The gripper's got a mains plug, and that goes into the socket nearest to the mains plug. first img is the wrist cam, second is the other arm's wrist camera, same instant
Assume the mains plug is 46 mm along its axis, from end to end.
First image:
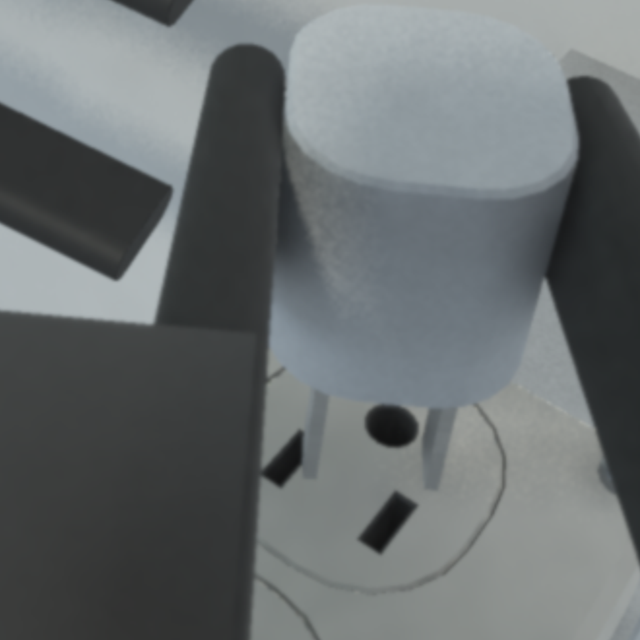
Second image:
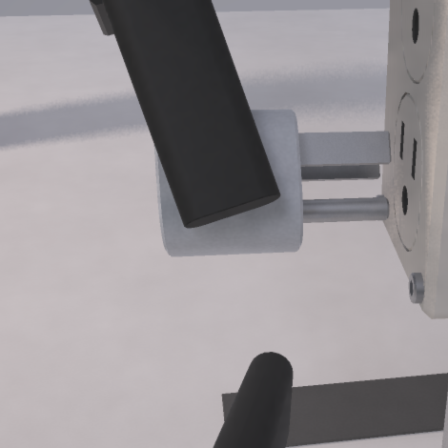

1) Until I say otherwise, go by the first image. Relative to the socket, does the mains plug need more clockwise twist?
Yes.
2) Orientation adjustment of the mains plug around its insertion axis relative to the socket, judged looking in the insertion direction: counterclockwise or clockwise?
clockwise
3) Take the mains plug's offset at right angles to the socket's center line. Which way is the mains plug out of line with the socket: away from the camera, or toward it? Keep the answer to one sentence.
It is out of line away from the camera.
